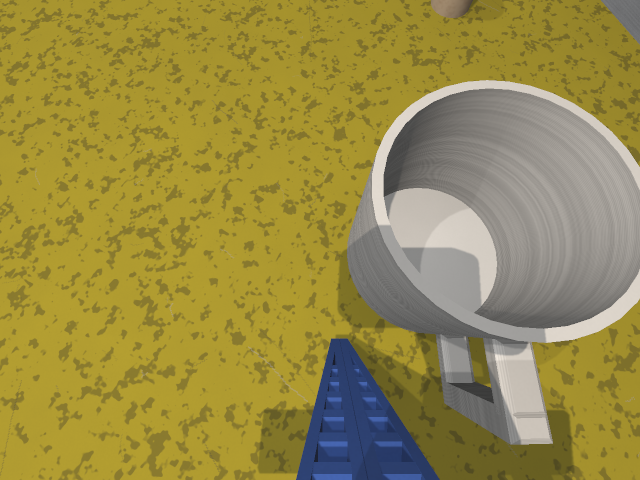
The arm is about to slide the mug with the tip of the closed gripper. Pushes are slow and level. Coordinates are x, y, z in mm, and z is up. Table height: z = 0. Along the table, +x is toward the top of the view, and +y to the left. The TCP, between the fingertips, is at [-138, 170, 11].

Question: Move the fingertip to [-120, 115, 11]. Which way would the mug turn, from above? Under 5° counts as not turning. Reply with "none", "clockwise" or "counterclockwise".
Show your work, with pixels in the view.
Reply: The push goes from [339, 350] to [451, 311].
In the view, it goes mostly right.
The center of mass is at [448, 249]. Projected to the push's height, it's at [431, 259].
The push's line passes below the center of mass.
Pushing right, below the center of mass, turns it counterclockwise.
Answer: counterclockwise

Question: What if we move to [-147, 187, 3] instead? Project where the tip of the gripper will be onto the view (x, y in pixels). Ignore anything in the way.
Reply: [305, 368]

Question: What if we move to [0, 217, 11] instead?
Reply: [258, 109]

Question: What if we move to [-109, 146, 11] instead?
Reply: [387, 289]

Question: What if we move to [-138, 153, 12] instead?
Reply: [375, 350]
